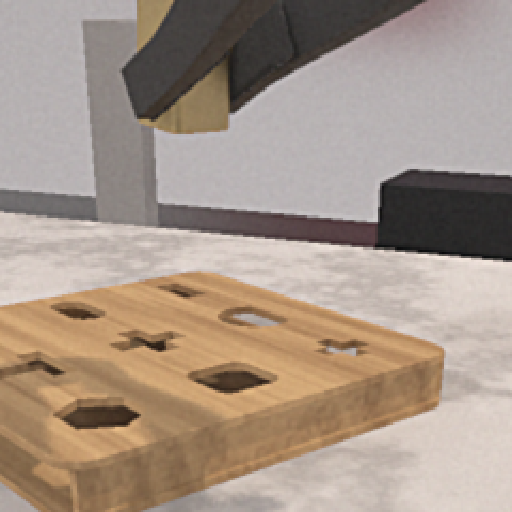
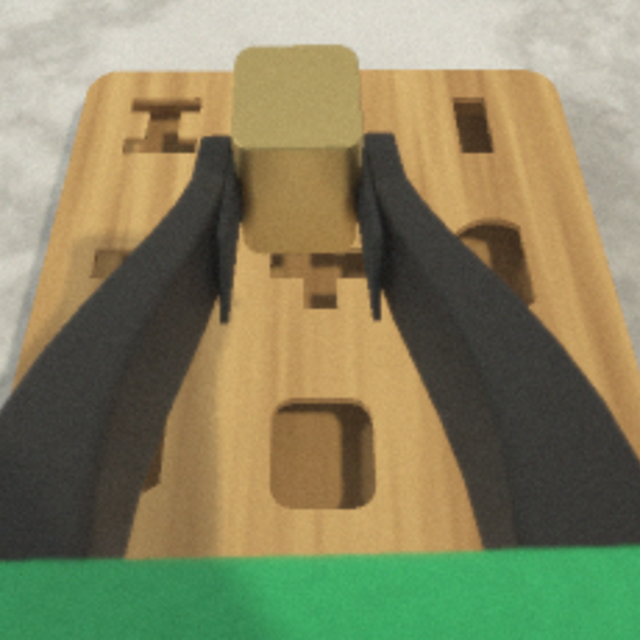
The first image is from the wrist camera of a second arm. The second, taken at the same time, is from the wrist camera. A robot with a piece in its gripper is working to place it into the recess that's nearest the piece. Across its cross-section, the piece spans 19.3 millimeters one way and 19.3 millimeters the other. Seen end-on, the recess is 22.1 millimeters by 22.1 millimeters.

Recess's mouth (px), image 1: [232, 376]
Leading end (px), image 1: [183, 125]
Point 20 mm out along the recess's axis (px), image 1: [231, 309]
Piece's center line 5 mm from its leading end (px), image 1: [183, 105]
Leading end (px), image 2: [299, 202]
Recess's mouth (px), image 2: [322, 451]
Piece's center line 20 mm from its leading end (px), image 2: [297, 137]
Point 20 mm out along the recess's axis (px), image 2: [323, 408]
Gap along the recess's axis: 6.7 cm
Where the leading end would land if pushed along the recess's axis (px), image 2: [301, 383]
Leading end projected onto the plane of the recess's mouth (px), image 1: [191, 367]
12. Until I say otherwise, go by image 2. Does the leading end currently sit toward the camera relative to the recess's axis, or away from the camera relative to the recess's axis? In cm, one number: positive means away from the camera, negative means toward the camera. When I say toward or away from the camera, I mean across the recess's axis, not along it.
1.4
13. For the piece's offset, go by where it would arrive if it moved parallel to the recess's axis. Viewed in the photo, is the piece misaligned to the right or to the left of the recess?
Left
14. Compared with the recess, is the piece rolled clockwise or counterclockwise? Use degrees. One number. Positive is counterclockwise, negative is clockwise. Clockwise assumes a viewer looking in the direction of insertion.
1.1
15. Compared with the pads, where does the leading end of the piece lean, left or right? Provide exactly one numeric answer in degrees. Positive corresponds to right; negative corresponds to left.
0.1
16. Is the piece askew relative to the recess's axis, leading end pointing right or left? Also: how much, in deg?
0.0°
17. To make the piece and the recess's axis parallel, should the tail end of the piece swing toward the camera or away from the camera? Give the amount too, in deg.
Away, 5.8°
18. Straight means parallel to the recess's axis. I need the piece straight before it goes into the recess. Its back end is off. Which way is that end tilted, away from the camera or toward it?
Toward the camera.
